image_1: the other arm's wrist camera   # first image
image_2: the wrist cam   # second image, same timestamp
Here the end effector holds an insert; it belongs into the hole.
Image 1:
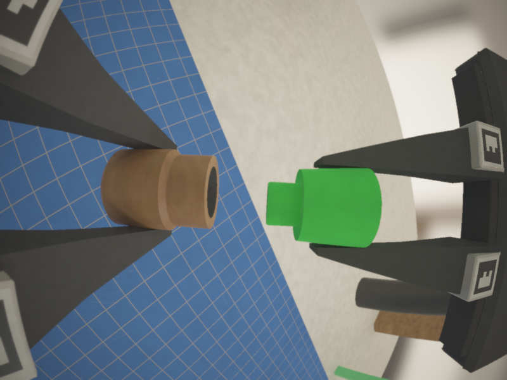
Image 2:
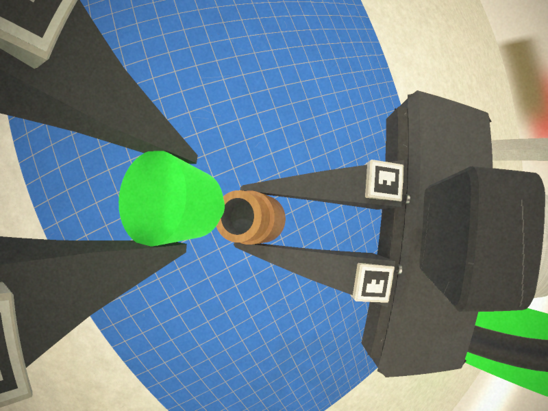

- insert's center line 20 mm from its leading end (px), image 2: (175, 201)
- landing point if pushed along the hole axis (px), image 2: (229, 209)
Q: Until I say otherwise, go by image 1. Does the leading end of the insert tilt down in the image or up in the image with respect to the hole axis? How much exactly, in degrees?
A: 0.2° down
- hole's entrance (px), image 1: (212, 192)
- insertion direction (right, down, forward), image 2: [0.31, 0.08, 0.95]
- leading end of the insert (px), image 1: (267, 203)
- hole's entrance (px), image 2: (237, 216)
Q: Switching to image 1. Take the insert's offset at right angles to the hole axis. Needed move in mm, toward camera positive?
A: 3.7 mm
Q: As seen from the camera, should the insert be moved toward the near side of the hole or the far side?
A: near
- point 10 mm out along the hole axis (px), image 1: (245, 194)
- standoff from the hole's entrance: 16.5 mm
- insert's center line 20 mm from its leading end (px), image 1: (329, 206)
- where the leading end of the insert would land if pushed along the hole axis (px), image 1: (214, 200)
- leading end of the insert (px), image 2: (209, 206)
